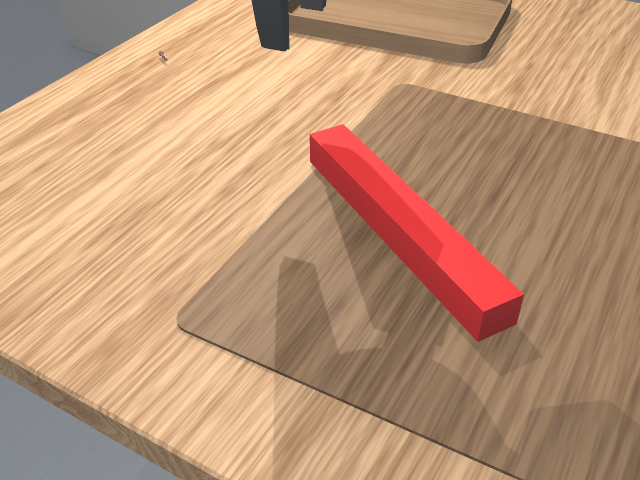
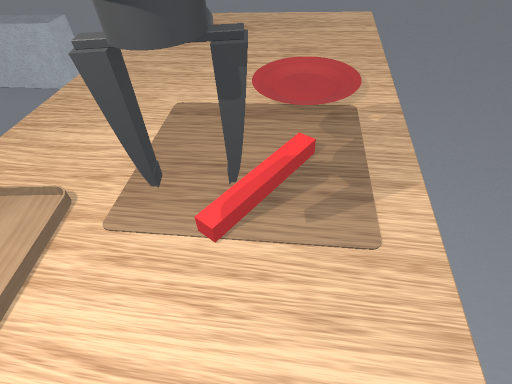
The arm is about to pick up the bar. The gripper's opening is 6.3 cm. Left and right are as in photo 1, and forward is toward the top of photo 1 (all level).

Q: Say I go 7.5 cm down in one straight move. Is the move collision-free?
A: Yes.
